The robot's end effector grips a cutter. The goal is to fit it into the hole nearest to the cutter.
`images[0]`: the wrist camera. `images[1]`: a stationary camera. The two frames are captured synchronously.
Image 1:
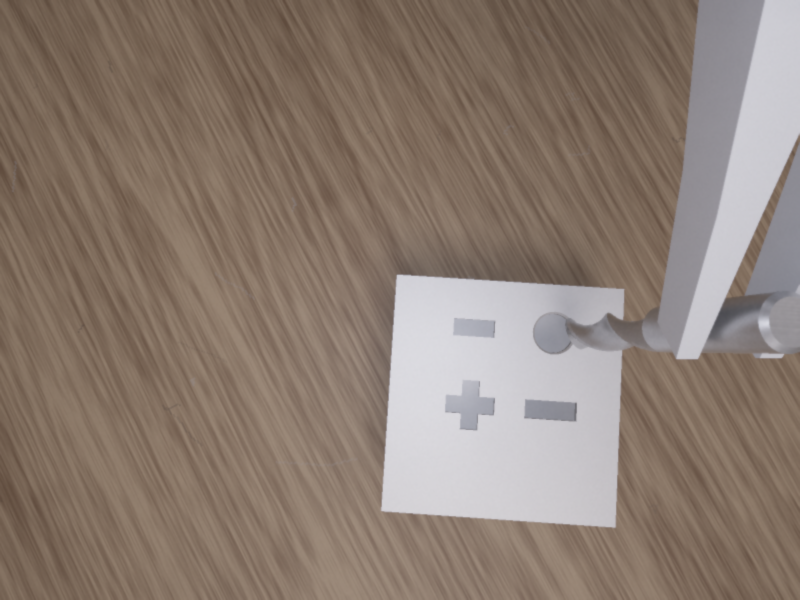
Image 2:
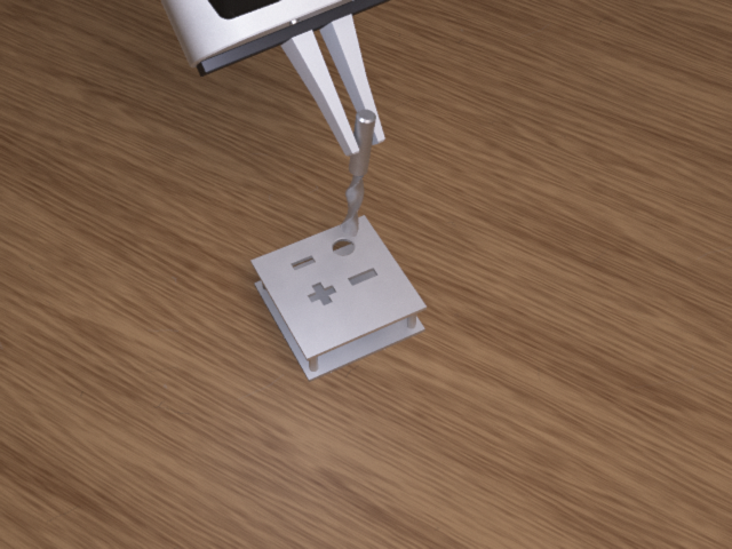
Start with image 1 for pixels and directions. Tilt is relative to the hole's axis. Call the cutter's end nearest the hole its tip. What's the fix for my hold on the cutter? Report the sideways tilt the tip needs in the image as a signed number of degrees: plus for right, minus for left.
8°
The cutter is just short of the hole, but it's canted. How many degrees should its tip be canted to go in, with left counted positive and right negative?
-8°
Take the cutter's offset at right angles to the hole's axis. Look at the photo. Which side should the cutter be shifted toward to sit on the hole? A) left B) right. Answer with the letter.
A
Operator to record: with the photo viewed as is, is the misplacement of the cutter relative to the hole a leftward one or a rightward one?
Rightward
